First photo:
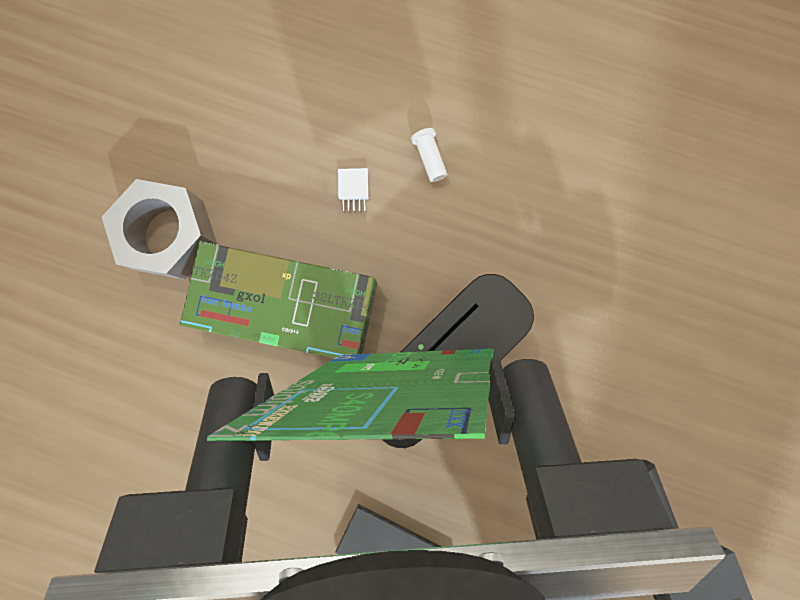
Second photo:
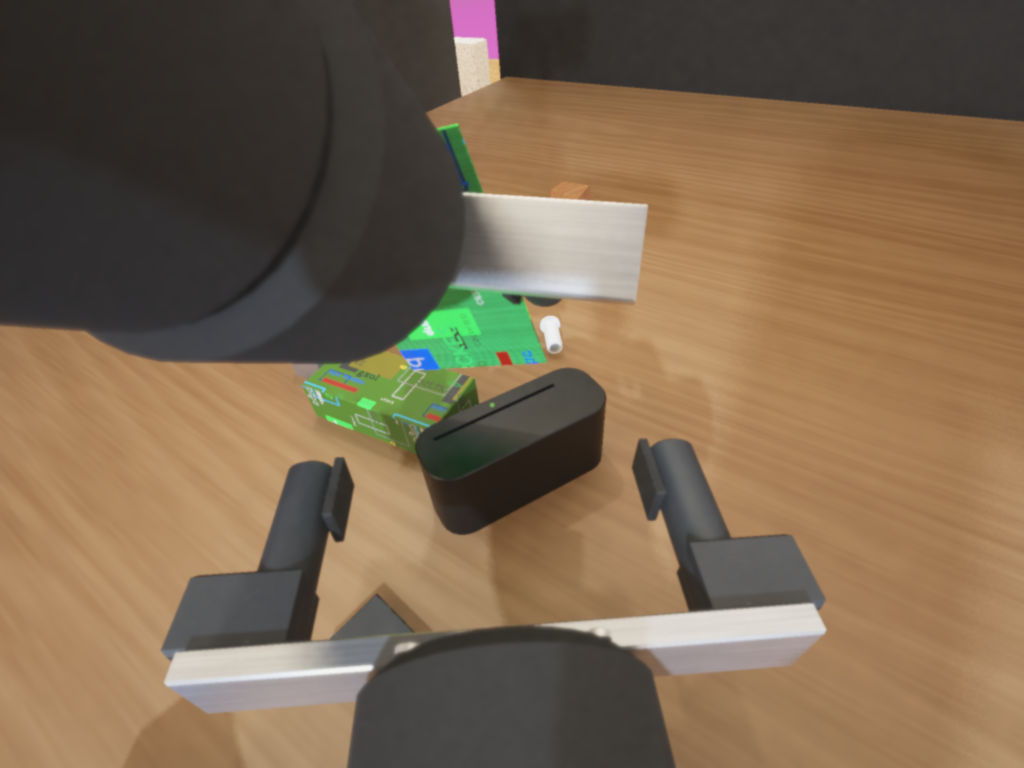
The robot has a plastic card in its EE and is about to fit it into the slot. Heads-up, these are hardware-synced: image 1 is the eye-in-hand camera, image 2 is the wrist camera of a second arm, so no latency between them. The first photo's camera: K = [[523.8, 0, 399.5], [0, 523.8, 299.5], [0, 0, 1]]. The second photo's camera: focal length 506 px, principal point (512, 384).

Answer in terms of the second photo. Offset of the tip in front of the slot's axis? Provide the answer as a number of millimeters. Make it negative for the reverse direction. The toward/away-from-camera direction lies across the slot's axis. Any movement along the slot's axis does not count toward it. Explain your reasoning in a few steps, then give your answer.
Tip at (477, 366), slot at (496, 410)
Gap along the axis ≈ 22.7 mm
Pushed straight in, it lands at (483, 408)
Its miss has a component of 4.8 px away from the viewer
Scale that way ≈ 1.78 px/mm
Offset = 4.8 / 1.78 = 2.7 mm
Answer: -2.7
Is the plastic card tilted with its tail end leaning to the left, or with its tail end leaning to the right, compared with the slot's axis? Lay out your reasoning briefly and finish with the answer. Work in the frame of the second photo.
Tip at (477, 366)
30 mm back along its center line: (446, 308)
If it were straight, that would be at (466, 299)
The difference has a component of 21.3 px to the left
At about 3.02 px/mm, that's 21.3 / 3.02 = 7.1 mm
Its tail end leans asin(7.1 / 30) = 14° that way, so its tip points to the right
Answer: Left
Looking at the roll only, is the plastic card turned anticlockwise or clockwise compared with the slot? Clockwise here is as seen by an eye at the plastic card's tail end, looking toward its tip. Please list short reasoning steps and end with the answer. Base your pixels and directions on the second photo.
Across its tip, its midline runs from (417, 369) to (543, 362)
Matched to the slot, that would run from (419, 404) to (533, 329)
So it's rolled about 41° clockwise
Answer: Clockwise
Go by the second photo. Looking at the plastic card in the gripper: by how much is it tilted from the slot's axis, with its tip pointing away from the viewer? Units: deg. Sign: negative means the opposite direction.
+5
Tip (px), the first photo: (414, 353)
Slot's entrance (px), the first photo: (427, 353)
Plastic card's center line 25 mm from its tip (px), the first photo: (400, 368)
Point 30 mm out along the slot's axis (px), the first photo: (431, 354)
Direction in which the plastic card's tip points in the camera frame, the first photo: [0.19, -0.08, 0.98]
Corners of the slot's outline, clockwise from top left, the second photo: (434, 437), (551, 384), (554, 386), (436, 440)
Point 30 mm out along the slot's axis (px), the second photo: (488, 354)
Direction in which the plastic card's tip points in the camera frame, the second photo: [0.29, 0.61, 0.74]
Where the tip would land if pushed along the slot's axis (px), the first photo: (413, 352)
